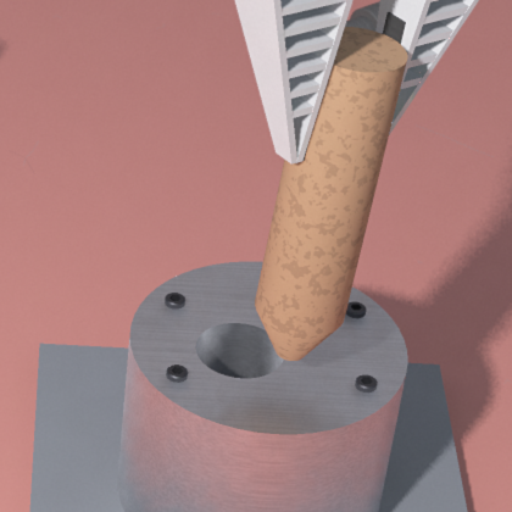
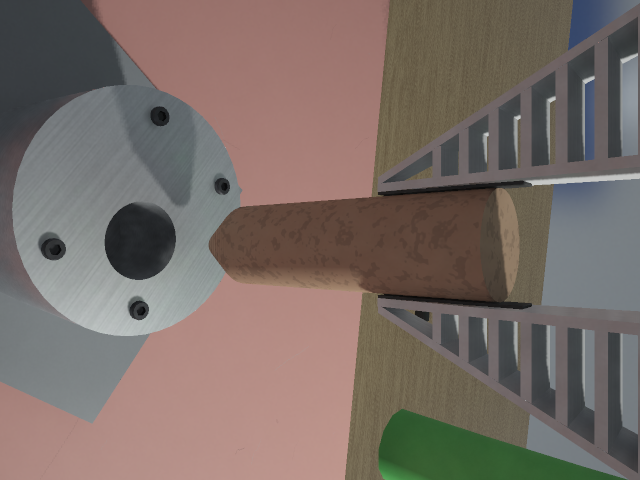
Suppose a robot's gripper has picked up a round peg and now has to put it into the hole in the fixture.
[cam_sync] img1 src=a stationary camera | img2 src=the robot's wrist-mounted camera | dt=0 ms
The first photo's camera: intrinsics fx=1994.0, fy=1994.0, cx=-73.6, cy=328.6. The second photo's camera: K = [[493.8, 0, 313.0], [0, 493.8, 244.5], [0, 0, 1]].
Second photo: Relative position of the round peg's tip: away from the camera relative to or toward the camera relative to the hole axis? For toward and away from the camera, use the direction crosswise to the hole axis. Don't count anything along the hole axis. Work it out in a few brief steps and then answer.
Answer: The second photo: leading end at (217, 245), hole at (142, 240)
The first photo: leading end at (289, 352), hole at (240, 350)
Let g be the gap along the axis, d the offset away from the second photo's camera, and s the offset downward in the second photo
s ≈ -1.9 mm
In the second photo it looks 21.7 mm out along the axis: 0.53 g + 0.85 d + 0.01 s = 21.7
In the first photo it looks 1.0 mm out along the axis: 0.78 g - 0.5 d - 0.37 s = 1.0
Solving: g = 12.0 mm, d = 18.1 mm
=> Away

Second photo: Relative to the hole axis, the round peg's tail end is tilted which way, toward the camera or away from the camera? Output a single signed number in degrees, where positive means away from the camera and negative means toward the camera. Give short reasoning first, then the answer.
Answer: If it were straight, the round peg would be seen about 40° from end-on
It's seen about 39° from end-on
Its tail end leans 40 - 39 = 1° toward the camera, so its leading end points away from the camera
=> -1

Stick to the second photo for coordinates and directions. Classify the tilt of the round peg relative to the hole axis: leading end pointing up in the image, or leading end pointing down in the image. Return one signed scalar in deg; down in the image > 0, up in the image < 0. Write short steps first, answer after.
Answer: Leading end at (217, 245)
50 mm back along its center line: (351, 245)
If it were straight, that would be at (351, 263)
The difference has a component of 18.0 px up in the image
At about 4.12 px/mm, that's 18.0 / 4.12 = 4.4 mm
Its tail end leans asin(4.4 / 50) = 5° that way, so its leading end points down in the image
=> 5
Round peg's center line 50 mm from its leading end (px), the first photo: (328, 183)
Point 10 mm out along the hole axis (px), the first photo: (243, 320)
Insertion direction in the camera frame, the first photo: [0.00, 0.78, 0.62]
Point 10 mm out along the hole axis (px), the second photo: (162, 243)
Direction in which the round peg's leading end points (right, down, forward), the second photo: [-0.77, 0.00, 0.64]
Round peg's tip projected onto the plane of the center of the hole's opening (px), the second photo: (193, 241)
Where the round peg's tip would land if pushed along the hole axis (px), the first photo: (284, 388)

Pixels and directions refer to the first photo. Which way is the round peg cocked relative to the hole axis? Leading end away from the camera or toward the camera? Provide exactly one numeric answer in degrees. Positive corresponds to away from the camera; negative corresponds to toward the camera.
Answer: -4

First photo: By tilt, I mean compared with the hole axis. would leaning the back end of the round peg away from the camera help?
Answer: no
